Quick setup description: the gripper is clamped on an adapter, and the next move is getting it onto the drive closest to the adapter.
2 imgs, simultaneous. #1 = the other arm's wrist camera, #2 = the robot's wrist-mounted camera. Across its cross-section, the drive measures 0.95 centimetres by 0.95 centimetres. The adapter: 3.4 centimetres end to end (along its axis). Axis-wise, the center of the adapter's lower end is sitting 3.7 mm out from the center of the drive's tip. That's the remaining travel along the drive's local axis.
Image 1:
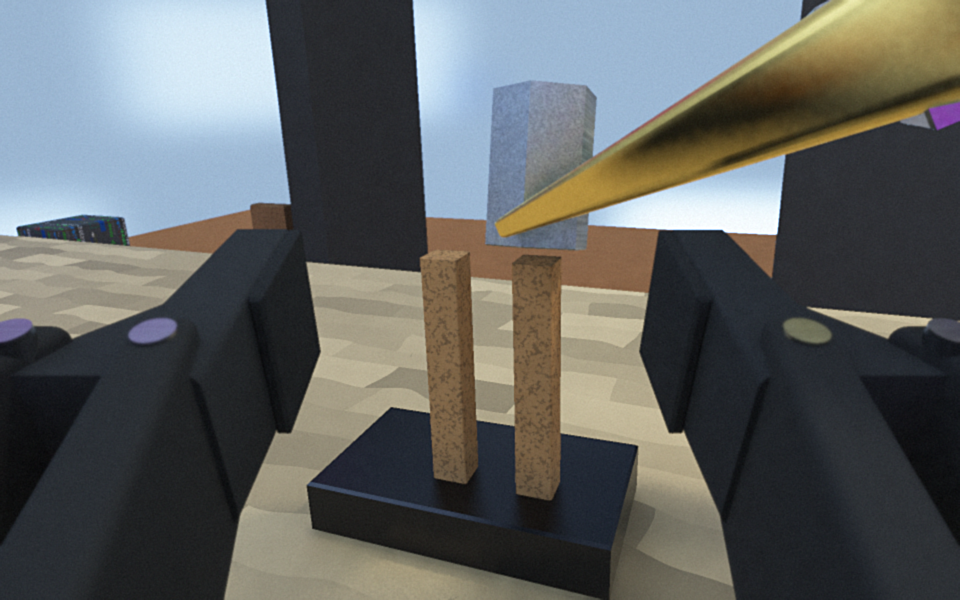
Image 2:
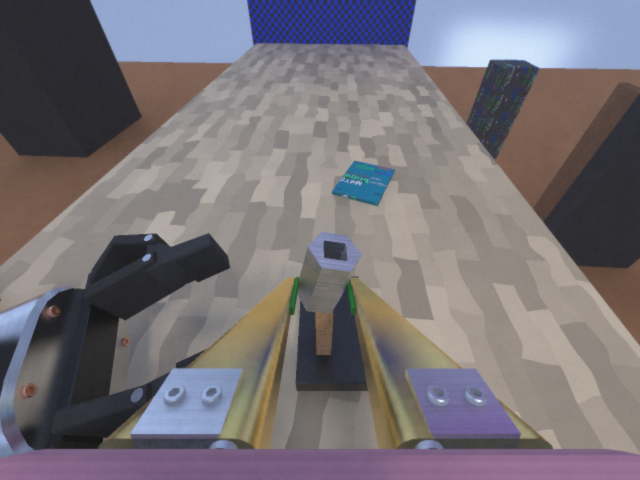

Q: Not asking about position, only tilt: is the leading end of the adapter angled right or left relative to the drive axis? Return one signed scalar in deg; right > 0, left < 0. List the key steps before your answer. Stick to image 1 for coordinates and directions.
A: Leading end at [536, 247]
30 mm back along its center line: [544, 109]
If it were straight, that would be at [535, 107]
The difference has a component of 9.3 px right
At about 4.7 px/mm, that's 9.3 / 4.7 = 2.0 mm
Its top leans asin(2.0 / 30) = 4° that way, so its leading end points left
=> -4
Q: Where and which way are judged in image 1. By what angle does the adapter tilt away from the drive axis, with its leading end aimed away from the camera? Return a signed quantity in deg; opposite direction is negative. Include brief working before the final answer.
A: If it were straight, the adapter would be seen about 77° from end-on
It's seen about 89° from end-on
Its top leans 89 - 77 = 12° away from the camera, so its leading end points towards the camera
=> -12
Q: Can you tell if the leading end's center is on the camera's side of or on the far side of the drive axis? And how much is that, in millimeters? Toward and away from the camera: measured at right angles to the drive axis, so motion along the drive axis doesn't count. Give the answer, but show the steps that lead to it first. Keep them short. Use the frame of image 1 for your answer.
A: Image 1: leading end at [536, 247], drive at [536, 260]
Image 2: leading end at [318, 294], drive at [324, 297]
Let g be the gap along the axis, d the offset away from image 1's camera, and s the offset to the right in image 1
s ≈ -0.1 mm
In image 1 it looks 2.8 mm out along the axis: 0.97 g + 0.24 d = 2.8
In image 2 it looks -3.0 mm across the axis (right is positive): 0.95 d + 0.3 s = -3.0
Solving: g = 3.7 mm, d = -3.1 mm
=> 3.1 mm to the camera's side
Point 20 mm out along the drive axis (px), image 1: [536, 172]
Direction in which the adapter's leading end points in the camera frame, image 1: [-0.05, 0.99, 0.11]
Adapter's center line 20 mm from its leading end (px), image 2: [327, 270]
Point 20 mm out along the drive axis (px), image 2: [324, 273]
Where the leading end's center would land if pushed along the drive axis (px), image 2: [318, 298]
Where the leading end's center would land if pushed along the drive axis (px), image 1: [536, 263]
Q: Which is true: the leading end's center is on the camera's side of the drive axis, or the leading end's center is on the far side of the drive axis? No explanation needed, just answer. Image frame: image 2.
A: Camera's side
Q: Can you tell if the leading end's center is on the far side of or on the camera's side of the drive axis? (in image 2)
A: Camera's side
